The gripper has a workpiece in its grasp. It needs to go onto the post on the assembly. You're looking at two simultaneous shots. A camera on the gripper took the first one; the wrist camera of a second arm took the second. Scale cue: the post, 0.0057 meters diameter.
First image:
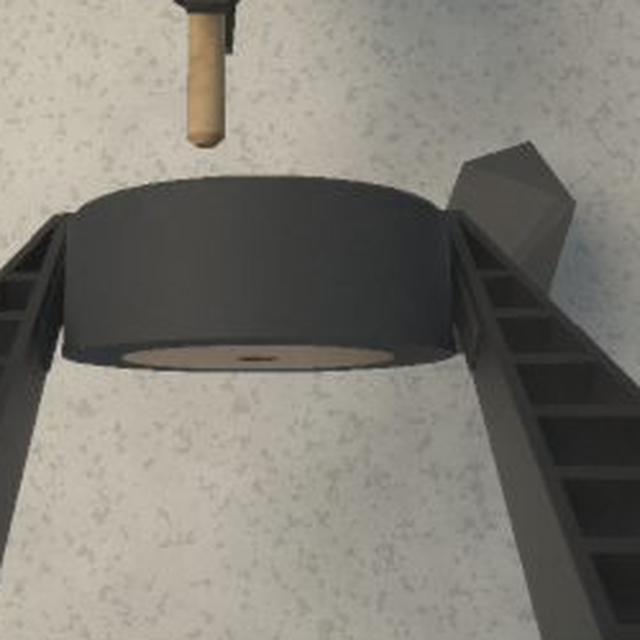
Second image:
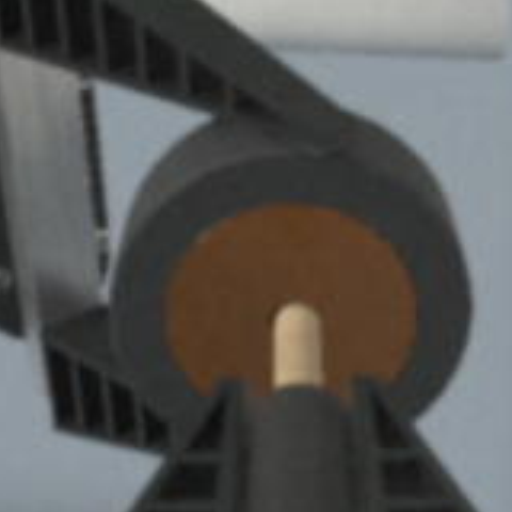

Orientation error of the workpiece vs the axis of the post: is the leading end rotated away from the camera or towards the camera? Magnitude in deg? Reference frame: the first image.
0°
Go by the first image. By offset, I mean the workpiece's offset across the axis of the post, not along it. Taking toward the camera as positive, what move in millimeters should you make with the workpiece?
-1 mm
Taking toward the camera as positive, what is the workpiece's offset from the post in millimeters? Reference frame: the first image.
1 mm
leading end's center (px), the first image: (256, 224)
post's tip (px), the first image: (205, 145)
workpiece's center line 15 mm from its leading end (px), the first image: (257, 328)
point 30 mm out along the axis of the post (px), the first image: (204, 348)
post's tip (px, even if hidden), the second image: (297, 319)
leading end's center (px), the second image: (290, 321)
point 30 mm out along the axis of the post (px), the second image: (295, 224)
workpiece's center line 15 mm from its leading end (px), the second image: (290, 274)
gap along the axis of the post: 12 mm
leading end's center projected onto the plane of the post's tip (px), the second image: (290, 365)
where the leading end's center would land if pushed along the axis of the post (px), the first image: (255, 143)
